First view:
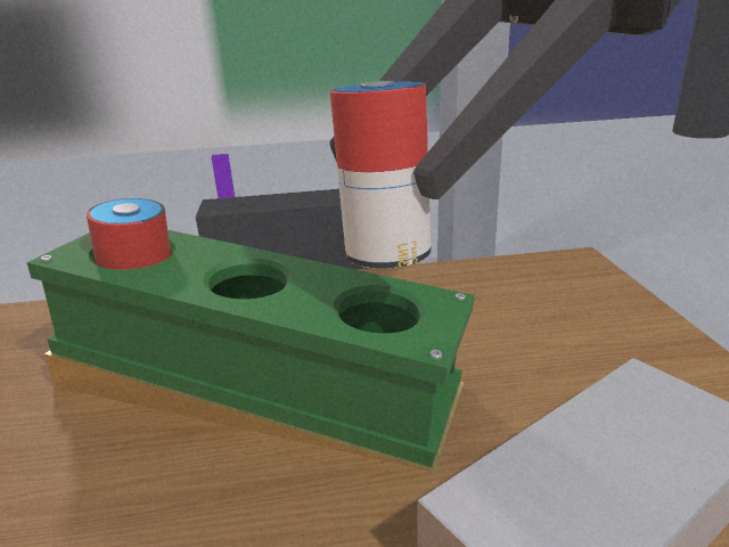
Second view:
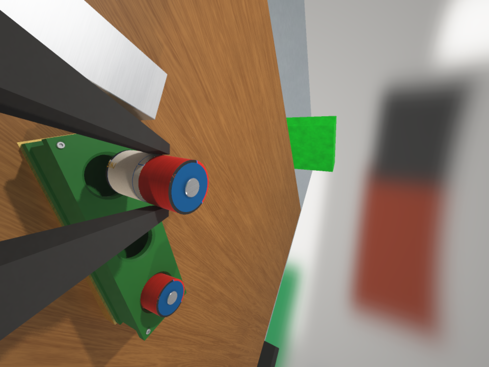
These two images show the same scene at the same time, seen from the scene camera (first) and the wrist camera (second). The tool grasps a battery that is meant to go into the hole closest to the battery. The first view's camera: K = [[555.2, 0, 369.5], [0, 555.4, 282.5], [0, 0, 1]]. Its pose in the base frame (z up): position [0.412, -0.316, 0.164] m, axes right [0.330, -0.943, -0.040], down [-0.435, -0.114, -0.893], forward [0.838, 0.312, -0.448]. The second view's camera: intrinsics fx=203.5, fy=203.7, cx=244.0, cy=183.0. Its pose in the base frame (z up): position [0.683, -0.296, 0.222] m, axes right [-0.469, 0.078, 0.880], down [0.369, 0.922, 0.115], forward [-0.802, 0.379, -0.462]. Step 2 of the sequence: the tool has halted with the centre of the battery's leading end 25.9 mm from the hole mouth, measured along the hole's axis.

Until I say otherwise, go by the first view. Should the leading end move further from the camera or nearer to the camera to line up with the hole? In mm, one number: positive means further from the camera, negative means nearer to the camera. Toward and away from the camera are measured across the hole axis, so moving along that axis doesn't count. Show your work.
The first view: leading end at (388, 252), hole at (379, 307)
The second view: leading end at (129, 172), hole at (110, 175)
Let g be the gap along the axis, d the offset away from the first view's camera, and s the offset to the right in the first view
s ≈ 1.9 mm
In the first view it looks 21.4 mm out along the axis: 0.86 g + 0.51 d = 21.4
In the second view it looks 11.7 mm out along the axis: 0.45 g - 0.72 d - 0.52 s = 11.7
Solving: g = 25.8 mm, d = -1.5 mm
Answer: 1.5

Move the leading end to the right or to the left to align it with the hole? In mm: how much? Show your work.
Leading end at (388, 252), hole at (379, 307)
Gap along the axis ≈ 25.9 mm
Pushed straight in, it lands at (383, 309)
Its miss has a component of 4.6 px to the right
Scale that way ≈ 2.44 px/mm
Offset = 4.6 / 2.44 = 1.9 mm
Answer: left, 1.9 mm

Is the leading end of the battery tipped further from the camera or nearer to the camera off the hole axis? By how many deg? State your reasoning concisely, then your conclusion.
Leading end at (388, 252)
50 mm back along its center line: (379, 119)
If it were straight, that would be at (399, 121)
The difference has a component of 2.3 px further from the camera
At about 0.63 px/mm, that's 2.3 / 0.63 = 3.7 mm
Its rear end leans asin(3.7 / 50) = 4° that way, so its leading end points nearer to the camera
Answer: nearer, 4°

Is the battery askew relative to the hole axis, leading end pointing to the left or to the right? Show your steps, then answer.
Leading end at (388, 252)
50 mm back along its center line: (379, 119)
If it were straight, that would be at (399, 121)
The difference has a component of 19.6 px to the left
At about 2.88 px/mm, that's 19.6 / 2.88 = 6.8 mm
Its rear end leans asin(6.8 / 50) = 8° that way, so its leading end points to the right
Answer: right
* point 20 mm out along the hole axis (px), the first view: (382, 264)
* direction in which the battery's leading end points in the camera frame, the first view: [0.07, 0.91, 0.41]
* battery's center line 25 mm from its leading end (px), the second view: (151, 177)
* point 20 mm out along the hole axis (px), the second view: (124, 175)
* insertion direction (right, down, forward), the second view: [-0.87, -0.02, 0.50]
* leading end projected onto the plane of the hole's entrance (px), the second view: (110, 172)

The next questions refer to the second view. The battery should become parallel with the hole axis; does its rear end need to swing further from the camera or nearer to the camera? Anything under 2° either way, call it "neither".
neither

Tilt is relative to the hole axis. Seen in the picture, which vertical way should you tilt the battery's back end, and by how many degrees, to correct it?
Up, 9°
